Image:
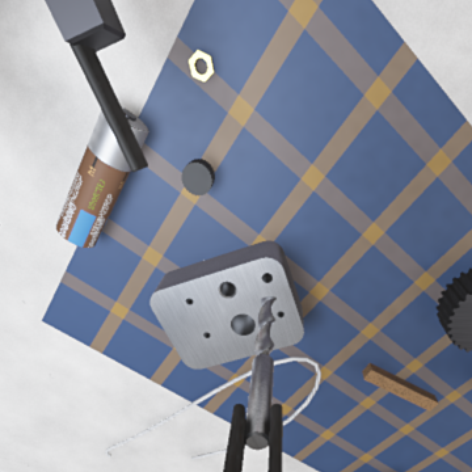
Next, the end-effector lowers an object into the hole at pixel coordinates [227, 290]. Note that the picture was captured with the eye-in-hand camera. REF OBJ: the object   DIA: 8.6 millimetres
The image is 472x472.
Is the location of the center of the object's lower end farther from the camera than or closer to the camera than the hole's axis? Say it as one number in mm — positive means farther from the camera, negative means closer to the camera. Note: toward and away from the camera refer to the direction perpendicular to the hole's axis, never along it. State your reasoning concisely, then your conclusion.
Leading end at [268, 299], hole at [227, 290]
Gap along the axis ≈ 22.7 mm
Pushed straight in, it lands at [270, 280]
Its miss has a component of 17.7 px closer to the camera
Scale that way ≈ 1.65 px/mm
Offset = 17.7 / 1.65 = 10.7 mm
So: -10.7

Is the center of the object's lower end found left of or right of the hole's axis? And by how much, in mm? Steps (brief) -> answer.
Leading end at [268, 299], hole at [227, 290]
Gap along the axis ≈ 22.7 mm
Pushed straight in, it lands at [270, 280]
Its miss has a component of 40.1 px right
Scale that way ≈ 1.8 px/mm
Offset = 40.1 / 1.8 = 22.3 mm
So: 22.3 mm right
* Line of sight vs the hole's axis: 27°
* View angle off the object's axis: 27°
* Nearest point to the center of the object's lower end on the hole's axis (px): [222, 309]
